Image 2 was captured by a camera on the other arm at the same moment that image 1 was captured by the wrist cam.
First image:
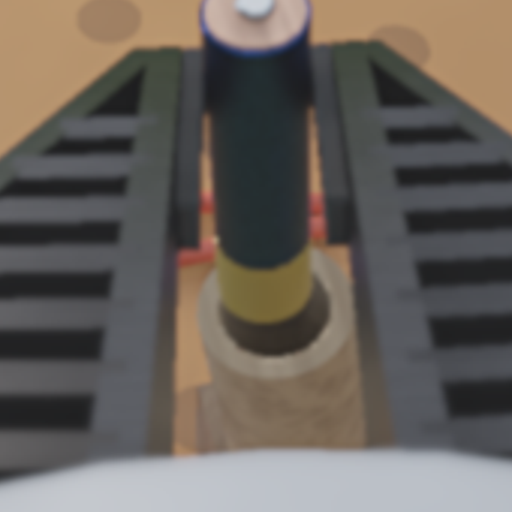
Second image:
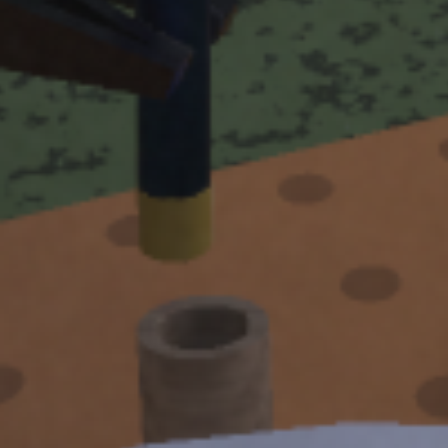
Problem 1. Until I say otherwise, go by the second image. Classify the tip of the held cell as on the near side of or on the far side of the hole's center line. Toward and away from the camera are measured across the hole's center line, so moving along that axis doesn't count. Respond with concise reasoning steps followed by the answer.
The second image: leading end at [175, 245], hole at [203, 325]
The first image: leading end at [264, 285], hole at [275, 308]
Let g be the gap along the axis, d the offset away from the second image's camera, and s the offset to the right in the second image
s ≈ -3.4 mm
In the second image it looks 11.3 mm out along the axis: 0.89 g + 0.46 d = 11.3
In the first image it looks -0.8 mm across the axis (right is positive): -0.96 d - 0.3 s = -0.8
Solving: g = 11.7 mm, d = 1.9 mm
Final answer: Far side

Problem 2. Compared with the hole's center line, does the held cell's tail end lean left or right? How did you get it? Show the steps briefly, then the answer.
Leading end at [175, 245]
30 mm back along its center line: [172, 53]
If it were straight, that would be at [165, 46]
The difference has a component of 7.5 px right
At about 7.21 px/mm, that's 7.5 / 7.21 = 1.0 mm
Its tail end leans asin(1.0 / 30) = 2° that way, so its leading end points left
Final answer: Right

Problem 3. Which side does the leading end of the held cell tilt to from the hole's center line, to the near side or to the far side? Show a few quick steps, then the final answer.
If it were straight, the held cell would be seen about 65° from end-on
It's seen about 60° from end-on
Its tail end leans 65 - 60 = 5° to the near side, so its leading end points to the far side
Final answer: Far side

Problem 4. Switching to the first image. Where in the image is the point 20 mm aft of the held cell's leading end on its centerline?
[260, 174]

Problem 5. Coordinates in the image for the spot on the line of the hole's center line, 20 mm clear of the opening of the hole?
[260, 217]

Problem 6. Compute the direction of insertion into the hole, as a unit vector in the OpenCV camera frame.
[0.08, 0.69, 0.72]

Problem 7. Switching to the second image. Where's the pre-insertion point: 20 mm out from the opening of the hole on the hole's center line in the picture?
[196, 195]

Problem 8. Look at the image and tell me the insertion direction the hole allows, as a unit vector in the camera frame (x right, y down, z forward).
[0.03, 0.98, 0.20]

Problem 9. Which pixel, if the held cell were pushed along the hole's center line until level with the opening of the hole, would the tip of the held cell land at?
[179, 321]

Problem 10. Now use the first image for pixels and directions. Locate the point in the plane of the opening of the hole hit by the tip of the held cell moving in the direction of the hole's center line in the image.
[273, 336]
